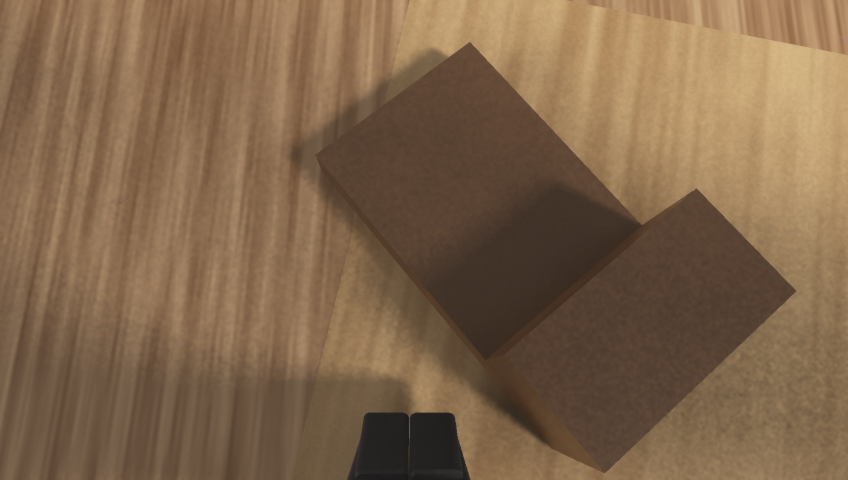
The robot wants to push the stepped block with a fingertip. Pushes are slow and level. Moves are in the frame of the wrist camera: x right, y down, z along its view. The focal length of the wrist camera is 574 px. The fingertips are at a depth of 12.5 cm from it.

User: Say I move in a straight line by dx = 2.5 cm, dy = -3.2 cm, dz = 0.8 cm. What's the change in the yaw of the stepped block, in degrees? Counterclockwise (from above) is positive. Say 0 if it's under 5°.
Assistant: 0
